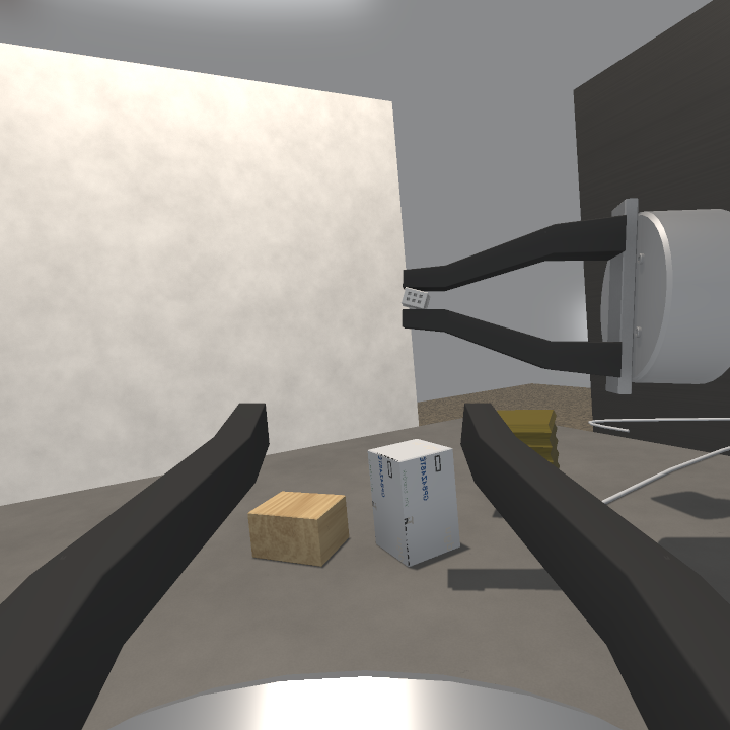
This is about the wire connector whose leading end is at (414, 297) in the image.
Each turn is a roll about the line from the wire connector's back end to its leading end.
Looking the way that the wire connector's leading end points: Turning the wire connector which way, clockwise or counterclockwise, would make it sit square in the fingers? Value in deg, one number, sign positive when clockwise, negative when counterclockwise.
+15
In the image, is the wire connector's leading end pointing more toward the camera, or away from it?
toward
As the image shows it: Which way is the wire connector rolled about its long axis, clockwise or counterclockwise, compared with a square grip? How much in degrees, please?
15 degrees clockwise
